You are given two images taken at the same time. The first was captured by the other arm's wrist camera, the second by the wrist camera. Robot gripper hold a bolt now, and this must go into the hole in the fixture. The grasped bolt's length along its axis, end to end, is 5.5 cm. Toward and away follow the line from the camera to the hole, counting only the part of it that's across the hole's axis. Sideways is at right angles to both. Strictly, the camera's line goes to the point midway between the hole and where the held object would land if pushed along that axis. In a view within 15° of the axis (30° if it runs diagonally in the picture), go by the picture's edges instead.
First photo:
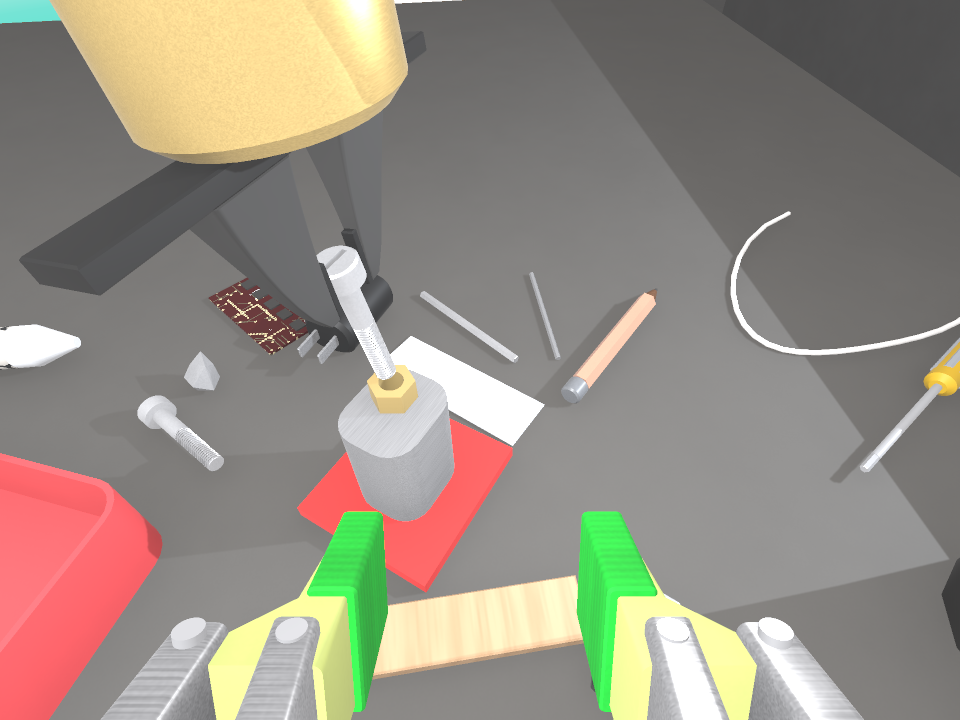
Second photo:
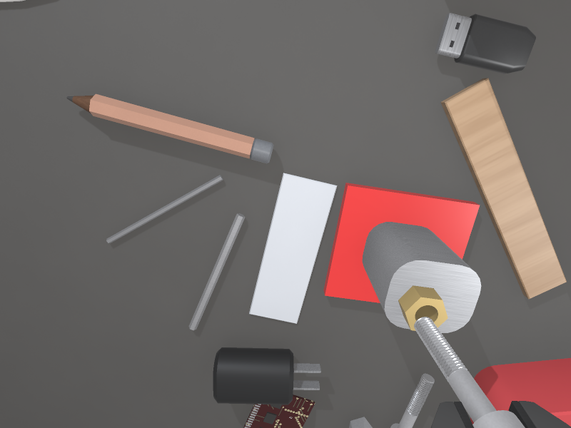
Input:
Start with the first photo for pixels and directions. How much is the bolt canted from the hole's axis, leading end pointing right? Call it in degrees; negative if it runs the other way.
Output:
+8

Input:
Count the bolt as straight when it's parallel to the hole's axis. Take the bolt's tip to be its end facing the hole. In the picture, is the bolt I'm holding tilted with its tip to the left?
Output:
No

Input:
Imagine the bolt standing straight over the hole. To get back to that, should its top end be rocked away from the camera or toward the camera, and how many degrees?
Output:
Away from the camera, 2 degrees.

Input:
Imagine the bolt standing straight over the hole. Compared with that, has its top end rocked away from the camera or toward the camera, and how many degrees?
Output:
Toward the camera, 2 degrees.

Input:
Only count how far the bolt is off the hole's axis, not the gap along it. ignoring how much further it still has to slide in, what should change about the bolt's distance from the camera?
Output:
make it closer

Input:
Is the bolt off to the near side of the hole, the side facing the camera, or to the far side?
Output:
far

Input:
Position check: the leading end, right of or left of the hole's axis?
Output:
Left

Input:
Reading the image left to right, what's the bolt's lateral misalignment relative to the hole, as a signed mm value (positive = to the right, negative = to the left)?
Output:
-1.0 mm
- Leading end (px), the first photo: (386, 371)
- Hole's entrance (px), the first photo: (391, 380)
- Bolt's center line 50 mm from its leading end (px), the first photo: (338, 272)
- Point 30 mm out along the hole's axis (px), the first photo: (378, 322)
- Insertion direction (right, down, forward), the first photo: [0.02, 0.68, 0.73]
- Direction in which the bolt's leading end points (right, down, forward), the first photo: [0.15, 0.63, 0.77]
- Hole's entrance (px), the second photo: (426, 315)
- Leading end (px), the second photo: (422, 324)
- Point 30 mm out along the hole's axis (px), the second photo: (458, 365)
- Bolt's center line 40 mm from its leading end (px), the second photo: (479, 408)
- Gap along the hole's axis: 2.0 mm
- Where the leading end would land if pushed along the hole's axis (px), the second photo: (421, 321)
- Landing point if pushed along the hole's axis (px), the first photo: (387, 375)
